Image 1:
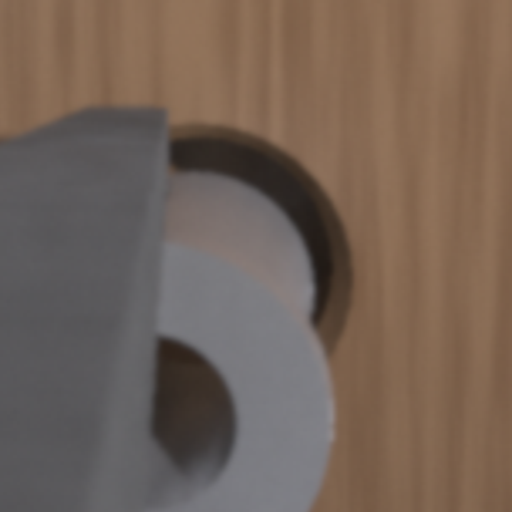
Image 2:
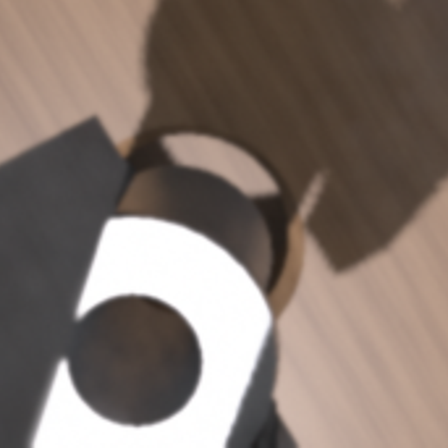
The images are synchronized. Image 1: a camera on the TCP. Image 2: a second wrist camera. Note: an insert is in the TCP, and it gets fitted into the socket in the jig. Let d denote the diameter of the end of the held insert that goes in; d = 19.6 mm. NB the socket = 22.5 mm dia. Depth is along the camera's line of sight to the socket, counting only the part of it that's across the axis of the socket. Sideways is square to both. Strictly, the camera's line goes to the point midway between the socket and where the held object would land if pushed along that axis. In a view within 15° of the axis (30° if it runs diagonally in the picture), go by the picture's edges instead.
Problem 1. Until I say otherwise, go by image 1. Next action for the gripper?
It's lined up and straight, so push it straight in.
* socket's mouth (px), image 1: [198, 275]
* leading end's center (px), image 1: [195, 288]
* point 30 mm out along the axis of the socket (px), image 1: [123, 483]
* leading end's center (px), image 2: [180, 254]
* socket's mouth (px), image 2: [185, 243]
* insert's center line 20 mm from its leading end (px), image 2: [135, 358]
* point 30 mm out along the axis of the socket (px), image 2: [114, 406]
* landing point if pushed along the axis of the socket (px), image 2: [184, 244]
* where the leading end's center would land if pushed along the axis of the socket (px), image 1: [200, 274]
